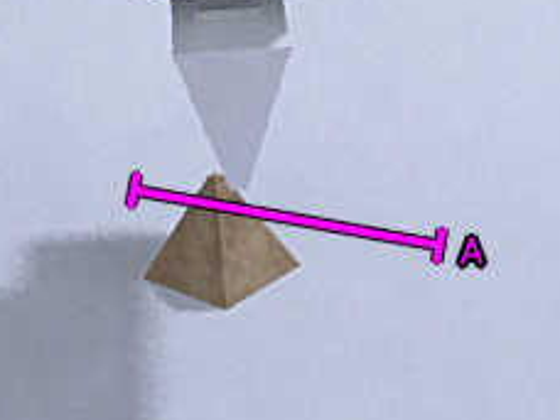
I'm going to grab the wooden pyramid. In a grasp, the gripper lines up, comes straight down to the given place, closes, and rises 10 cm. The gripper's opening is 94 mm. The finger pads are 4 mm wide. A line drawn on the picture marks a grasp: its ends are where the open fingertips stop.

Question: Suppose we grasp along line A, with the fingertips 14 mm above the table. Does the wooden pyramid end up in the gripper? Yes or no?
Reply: No
